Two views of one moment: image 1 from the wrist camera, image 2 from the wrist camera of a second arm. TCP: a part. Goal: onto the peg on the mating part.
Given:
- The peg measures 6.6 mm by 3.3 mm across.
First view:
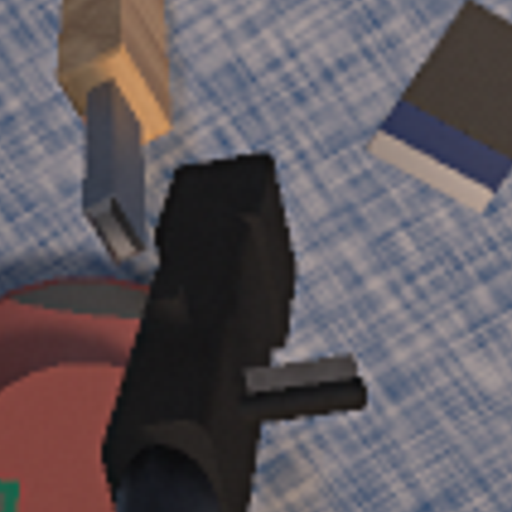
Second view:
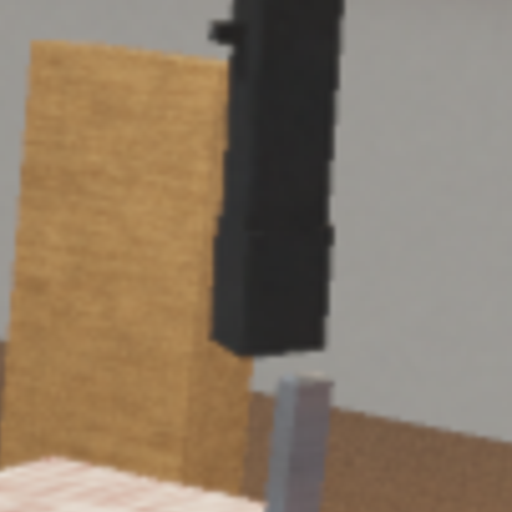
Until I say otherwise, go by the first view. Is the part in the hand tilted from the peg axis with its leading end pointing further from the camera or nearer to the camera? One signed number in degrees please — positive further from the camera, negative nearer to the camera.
5
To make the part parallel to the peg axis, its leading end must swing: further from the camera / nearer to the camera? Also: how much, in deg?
nearer, 5°
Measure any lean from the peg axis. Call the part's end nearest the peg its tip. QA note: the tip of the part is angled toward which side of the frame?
Right
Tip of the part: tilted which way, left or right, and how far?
8° to the right
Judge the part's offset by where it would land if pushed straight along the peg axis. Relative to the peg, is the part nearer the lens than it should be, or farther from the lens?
Nearer
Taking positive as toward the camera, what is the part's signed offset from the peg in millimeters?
+1.3 mm
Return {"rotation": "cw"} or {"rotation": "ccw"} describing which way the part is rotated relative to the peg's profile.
{"rotation": "cw"}
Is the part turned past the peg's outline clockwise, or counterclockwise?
clockwise
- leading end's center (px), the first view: (236, 220)
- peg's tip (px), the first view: (114, 234)
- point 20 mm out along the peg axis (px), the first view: (114, 336)
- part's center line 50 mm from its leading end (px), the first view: (179, 470)
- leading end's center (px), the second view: (267, 344)
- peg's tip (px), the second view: (306, 373)
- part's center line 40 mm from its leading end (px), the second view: (286, 39)
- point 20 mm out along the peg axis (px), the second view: (323, 215)
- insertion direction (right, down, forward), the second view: [-0.12, 0.98, 0.18]
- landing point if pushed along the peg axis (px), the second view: (266, 354)
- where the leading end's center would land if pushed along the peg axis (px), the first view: (235, 214)
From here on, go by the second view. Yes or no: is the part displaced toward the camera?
No
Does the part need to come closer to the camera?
Yes.
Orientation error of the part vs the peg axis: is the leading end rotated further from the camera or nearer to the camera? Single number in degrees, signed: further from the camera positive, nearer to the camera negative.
9
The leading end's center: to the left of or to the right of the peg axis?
left
